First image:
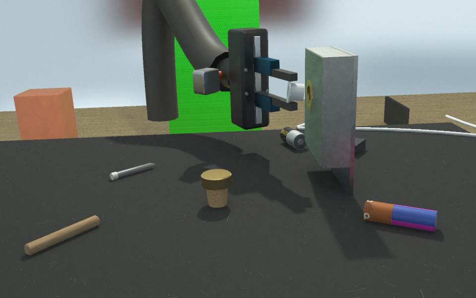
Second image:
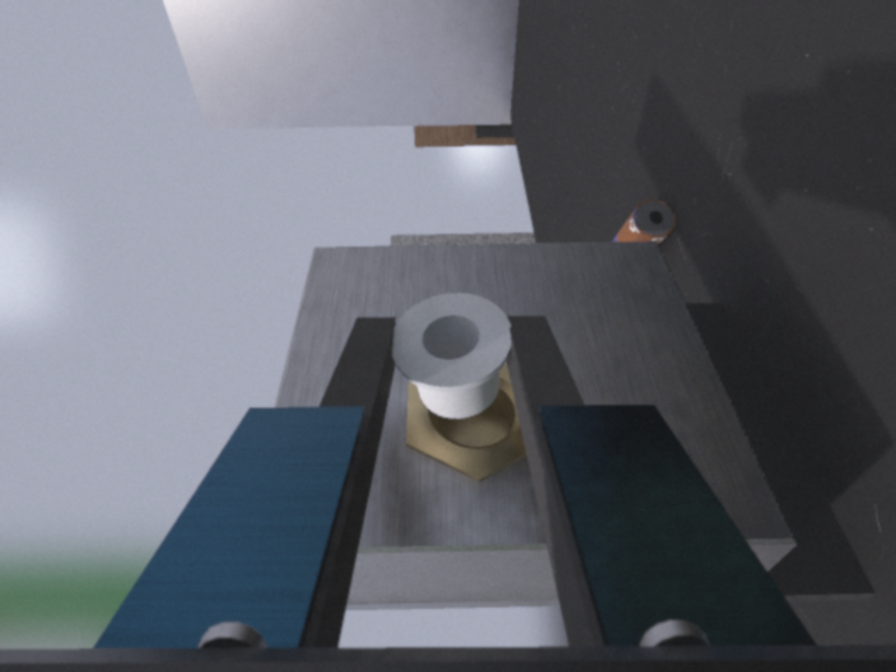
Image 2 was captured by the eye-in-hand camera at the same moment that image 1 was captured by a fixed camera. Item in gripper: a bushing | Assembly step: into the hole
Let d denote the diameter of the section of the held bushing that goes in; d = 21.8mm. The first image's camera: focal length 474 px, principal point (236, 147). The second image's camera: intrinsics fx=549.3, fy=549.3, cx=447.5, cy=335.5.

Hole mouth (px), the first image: (308, 95)
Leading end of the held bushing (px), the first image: (303, 92)
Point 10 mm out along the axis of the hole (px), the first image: (300, 95)
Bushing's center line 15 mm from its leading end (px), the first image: (291, 91)
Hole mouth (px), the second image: (475, 407)
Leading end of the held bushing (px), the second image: (458, 383)
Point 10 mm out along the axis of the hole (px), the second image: (476, 385)
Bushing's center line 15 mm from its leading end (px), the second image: (452, 348)
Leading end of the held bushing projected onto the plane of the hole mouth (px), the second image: (458, 400)
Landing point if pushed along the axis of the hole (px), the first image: (309, 92)
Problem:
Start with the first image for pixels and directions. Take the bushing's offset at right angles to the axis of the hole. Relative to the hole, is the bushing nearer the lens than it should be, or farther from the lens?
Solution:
Nearer
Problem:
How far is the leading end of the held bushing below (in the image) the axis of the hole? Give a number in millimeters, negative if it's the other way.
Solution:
-4
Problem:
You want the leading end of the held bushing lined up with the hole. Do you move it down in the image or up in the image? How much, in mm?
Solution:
Down, 4 mm
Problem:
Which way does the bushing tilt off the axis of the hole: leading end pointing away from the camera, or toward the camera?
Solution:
Toward
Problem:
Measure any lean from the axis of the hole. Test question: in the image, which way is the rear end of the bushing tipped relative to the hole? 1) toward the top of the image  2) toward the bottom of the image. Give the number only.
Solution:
1
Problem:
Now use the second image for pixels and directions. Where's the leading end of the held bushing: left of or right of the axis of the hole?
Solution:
Left
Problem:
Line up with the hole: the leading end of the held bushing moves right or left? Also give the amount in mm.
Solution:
Right, 5 mm
